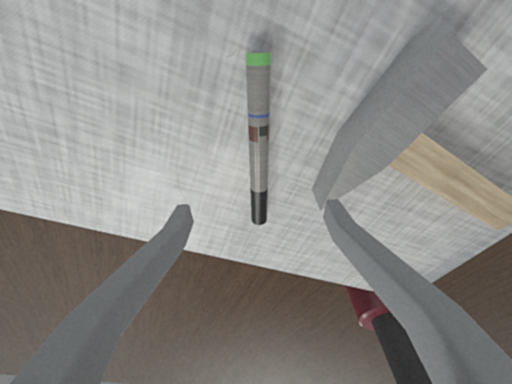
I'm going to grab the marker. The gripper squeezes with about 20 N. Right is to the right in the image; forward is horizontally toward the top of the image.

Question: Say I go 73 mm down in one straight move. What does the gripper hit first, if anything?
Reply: Nothing
